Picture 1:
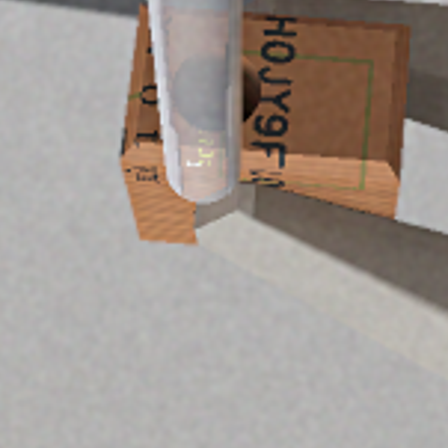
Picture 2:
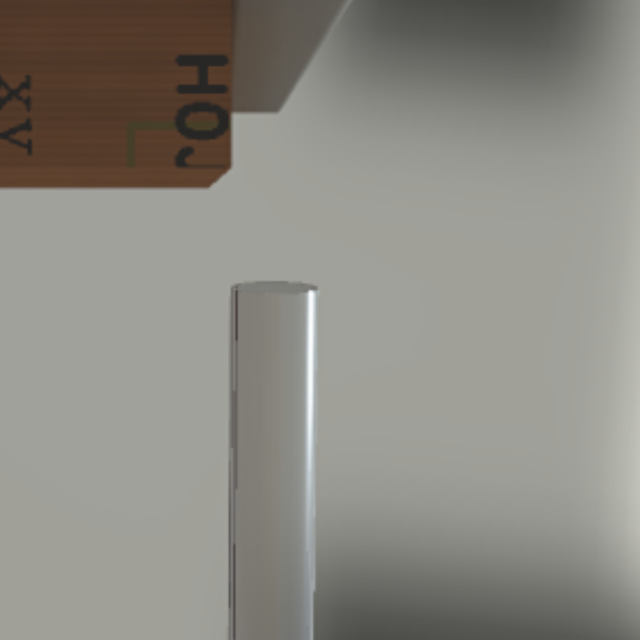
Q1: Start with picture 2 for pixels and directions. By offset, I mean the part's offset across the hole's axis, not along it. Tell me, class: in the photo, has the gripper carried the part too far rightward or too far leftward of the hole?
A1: It has carried it too far rightward.

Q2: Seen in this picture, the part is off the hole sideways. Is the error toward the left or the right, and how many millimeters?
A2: Toward the right, 13.6 mm

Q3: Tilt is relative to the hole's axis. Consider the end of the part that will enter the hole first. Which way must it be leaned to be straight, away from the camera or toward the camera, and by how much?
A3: Toward the camera, 2°

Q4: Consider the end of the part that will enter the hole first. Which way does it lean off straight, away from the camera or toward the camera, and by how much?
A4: Away from the camera, 2°
